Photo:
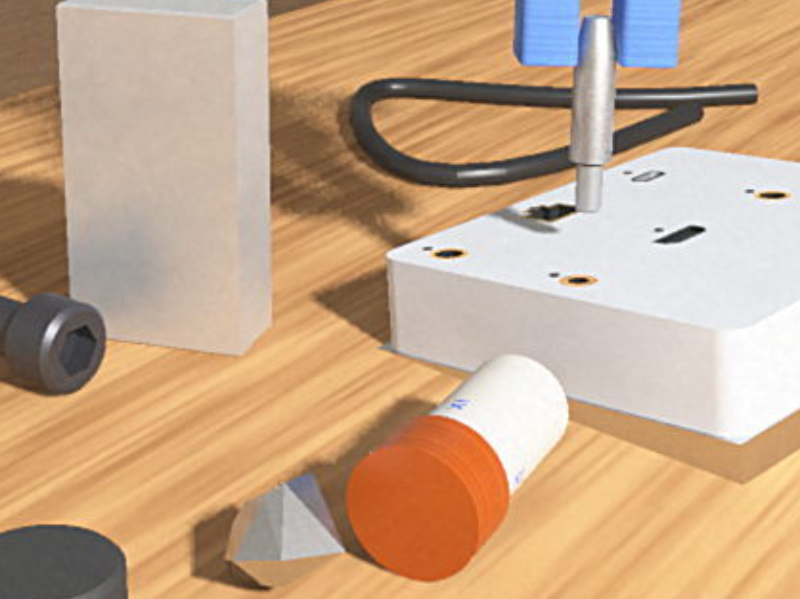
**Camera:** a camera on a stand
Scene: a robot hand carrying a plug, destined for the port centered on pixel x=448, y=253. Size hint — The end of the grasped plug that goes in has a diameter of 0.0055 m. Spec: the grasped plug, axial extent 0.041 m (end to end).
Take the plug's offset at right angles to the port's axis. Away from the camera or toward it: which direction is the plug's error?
Away from the camera.
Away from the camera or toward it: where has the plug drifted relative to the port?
Away from it
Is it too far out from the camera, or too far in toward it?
Too far out from the camera, 2.3 mm.
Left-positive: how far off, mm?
-29.0 mm
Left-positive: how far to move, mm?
29.0 mm
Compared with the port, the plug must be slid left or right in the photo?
Left
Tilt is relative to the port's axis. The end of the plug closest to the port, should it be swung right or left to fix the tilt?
It should be swung right.
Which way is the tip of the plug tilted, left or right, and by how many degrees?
Left, 5 degrees
